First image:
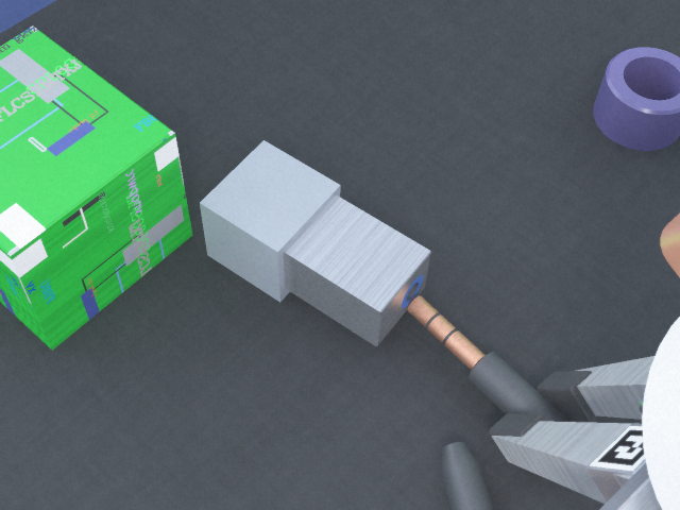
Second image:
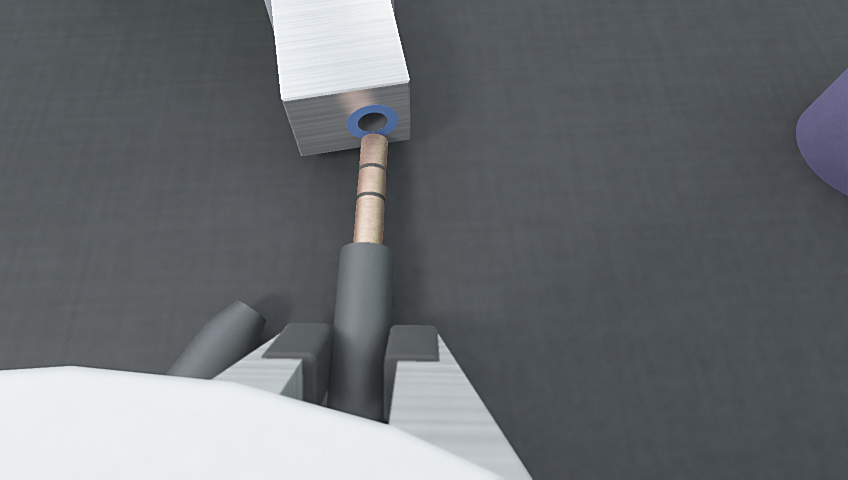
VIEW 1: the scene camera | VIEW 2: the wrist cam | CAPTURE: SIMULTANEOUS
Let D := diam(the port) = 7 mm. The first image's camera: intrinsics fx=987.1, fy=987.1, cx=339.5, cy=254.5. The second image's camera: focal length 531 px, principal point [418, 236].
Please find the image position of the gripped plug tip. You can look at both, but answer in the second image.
[374, 138]

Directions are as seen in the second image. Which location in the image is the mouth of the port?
[372, 122]

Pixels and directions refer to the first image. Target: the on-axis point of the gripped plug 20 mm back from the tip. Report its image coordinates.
[457, 343]

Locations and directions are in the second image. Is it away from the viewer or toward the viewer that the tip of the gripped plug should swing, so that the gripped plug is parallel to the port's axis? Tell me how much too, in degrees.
0 deg

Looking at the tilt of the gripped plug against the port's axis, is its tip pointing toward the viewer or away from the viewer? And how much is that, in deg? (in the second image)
0 deg

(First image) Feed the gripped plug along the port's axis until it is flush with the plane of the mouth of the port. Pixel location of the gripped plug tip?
[410, 300]

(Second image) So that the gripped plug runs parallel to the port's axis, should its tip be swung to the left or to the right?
Left

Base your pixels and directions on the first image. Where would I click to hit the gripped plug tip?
[412, 301]

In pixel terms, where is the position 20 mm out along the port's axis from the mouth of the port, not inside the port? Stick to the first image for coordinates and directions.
[466, 325]

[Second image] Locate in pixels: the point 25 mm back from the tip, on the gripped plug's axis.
[368, 232]

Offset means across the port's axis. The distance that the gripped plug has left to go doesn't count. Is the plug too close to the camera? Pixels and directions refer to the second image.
No.

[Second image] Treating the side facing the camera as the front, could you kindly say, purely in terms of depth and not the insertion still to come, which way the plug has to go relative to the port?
Toward the front

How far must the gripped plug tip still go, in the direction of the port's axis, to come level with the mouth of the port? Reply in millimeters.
0.6 mm

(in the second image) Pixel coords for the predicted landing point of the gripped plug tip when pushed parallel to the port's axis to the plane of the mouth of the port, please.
[374, 136]

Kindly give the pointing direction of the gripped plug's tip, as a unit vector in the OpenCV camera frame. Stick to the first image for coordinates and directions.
[-0.67, -0.63, 0.40]

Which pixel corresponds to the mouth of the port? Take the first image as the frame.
[412, 291]
